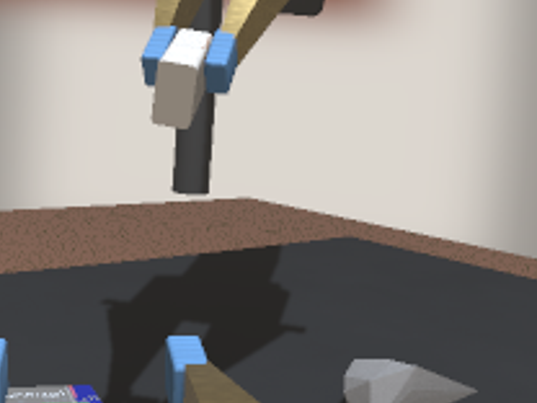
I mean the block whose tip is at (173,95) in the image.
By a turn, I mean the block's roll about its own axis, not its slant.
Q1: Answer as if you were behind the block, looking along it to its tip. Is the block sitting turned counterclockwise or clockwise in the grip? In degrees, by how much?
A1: 6.5° counterclockwise
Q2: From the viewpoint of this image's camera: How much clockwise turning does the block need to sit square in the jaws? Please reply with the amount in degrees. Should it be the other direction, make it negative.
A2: -6.5
